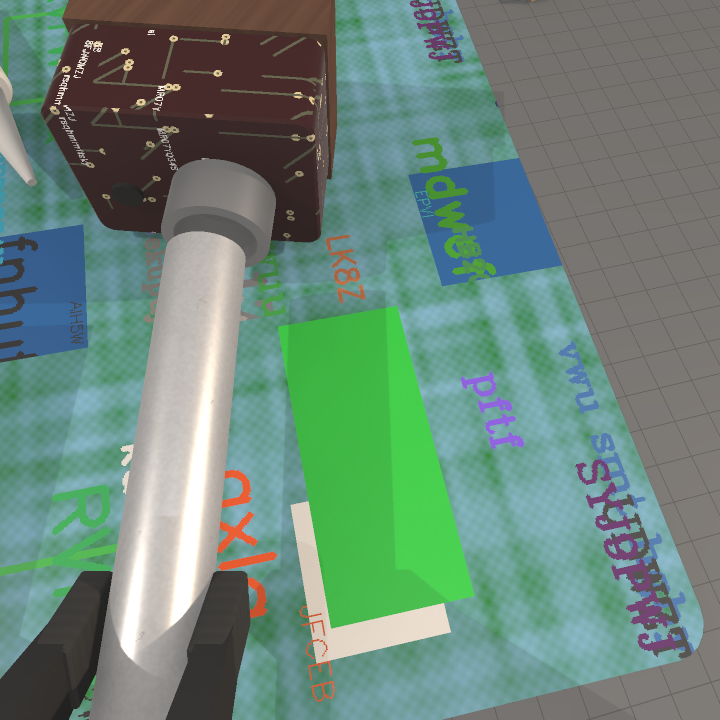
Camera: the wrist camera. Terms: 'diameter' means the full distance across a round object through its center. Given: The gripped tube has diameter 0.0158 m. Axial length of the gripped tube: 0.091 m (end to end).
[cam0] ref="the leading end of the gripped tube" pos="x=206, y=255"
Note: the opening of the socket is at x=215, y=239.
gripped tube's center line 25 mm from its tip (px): x=191, y=366
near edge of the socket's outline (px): x=220, y=216
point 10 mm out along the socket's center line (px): x=208, y=279

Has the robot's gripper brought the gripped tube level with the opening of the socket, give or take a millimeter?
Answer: no
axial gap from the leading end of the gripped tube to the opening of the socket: 7 mm
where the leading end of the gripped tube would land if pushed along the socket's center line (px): x=212, y=225
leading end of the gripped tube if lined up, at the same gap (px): x=210, y=268

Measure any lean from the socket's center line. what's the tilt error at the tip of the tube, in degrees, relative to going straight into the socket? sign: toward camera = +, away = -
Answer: -2°

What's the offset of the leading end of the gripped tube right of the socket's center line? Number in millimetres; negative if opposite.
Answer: -1

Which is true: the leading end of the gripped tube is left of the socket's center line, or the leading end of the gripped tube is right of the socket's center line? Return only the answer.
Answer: left

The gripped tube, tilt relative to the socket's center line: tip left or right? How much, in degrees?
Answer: 3° left

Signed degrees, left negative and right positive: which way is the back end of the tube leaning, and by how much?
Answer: +3°

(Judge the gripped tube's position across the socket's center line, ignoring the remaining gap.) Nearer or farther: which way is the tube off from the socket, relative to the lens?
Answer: Nearer
